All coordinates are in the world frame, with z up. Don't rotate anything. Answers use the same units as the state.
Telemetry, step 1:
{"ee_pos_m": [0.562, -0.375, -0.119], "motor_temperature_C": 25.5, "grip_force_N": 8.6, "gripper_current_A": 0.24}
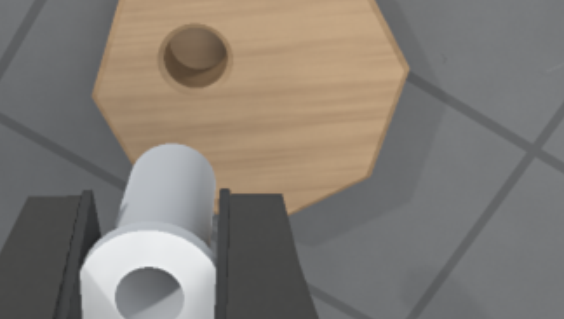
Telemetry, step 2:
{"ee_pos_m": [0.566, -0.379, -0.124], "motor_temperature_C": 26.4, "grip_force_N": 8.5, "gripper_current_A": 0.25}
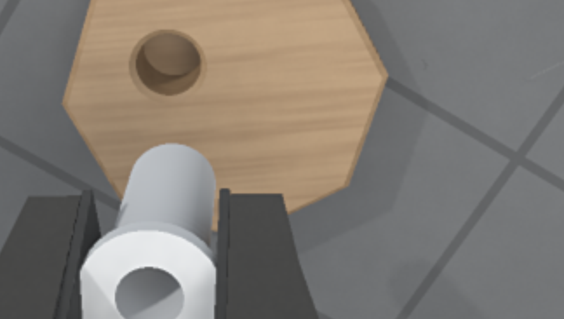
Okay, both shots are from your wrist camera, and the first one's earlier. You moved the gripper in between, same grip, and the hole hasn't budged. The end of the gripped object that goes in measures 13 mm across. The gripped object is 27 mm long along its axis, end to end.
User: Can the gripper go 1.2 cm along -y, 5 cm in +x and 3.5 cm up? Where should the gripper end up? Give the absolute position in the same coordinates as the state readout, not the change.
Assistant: [0.616, -0.391, -0.089]
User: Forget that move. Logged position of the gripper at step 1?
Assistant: [0.562, -0.375, -0.119]
